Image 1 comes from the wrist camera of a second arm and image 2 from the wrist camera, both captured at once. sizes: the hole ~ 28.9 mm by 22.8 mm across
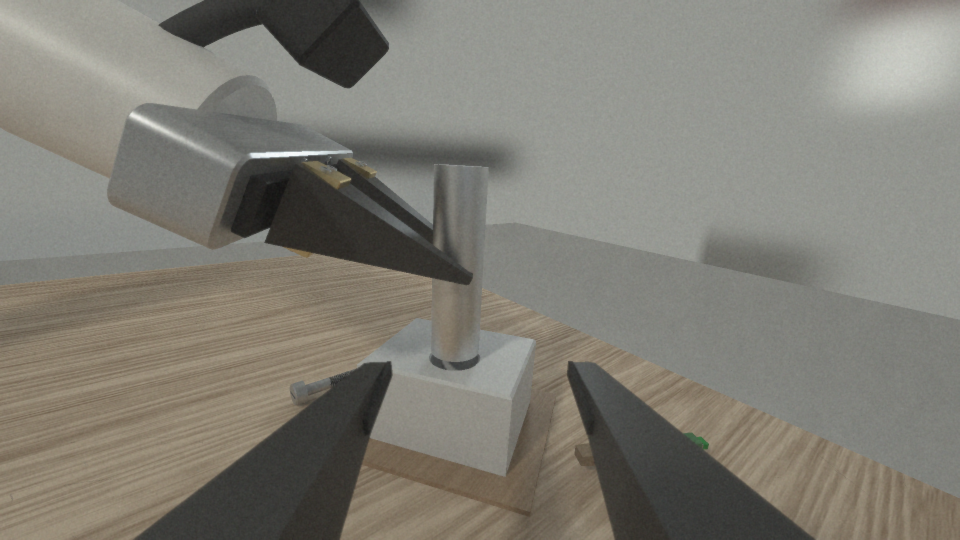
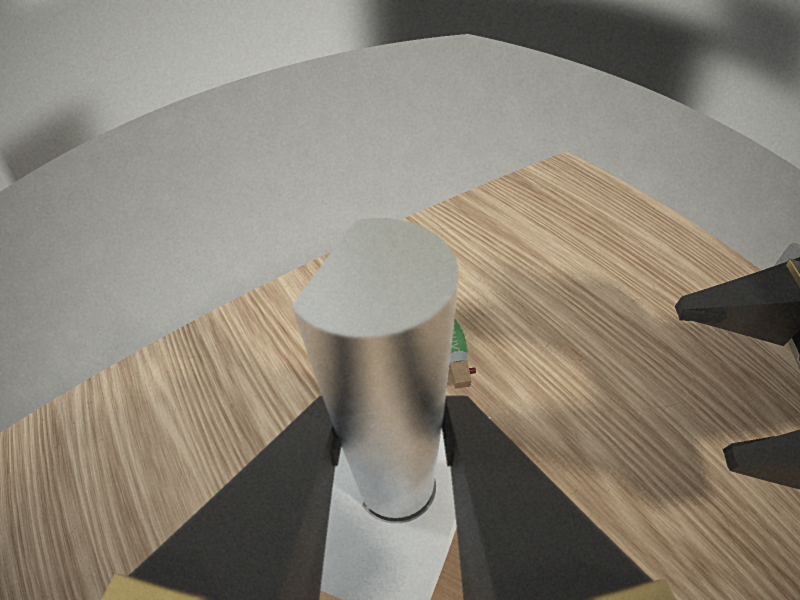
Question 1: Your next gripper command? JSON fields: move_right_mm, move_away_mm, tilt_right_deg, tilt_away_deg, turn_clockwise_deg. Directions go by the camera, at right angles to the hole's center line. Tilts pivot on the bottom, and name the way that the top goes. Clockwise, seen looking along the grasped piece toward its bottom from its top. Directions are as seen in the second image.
{"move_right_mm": 0.0, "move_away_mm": 0.0, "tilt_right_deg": 0, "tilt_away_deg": 0, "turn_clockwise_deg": 0}
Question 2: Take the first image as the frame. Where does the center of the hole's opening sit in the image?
[454, 357]
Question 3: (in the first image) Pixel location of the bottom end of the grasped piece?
[454, 349]
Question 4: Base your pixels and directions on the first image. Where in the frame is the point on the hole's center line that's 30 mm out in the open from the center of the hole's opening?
[456, 311]
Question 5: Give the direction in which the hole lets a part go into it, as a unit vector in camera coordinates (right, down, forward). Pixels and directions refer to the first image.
[-0.06, 0.96, 0.28]
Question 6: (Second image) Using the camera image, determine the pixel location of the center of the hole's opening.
[396, 485]
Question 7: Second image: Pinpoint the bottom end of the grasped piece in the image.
[395, 482]
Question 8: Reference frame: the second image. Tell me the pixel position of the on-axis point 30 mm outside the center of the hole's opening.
[392, 458]
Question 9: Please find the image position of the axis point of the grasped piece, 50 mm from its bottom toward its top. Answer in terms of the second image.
[388, 425]
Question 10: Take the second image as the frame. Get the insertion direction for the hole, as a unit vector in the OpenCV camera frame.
[0.03, 0.69, 0.72]
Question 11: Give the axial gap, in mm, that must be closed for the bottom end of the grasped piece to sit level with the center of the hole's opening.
4.9 mm
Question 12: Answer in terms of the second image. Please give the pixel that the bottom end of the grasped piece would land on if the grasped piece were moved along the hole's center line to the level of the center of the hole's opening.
[396, 485]
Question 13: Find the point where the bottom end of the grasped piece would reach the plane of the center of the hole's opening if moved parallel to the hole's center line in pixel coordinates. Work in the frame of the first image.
[454, 357]
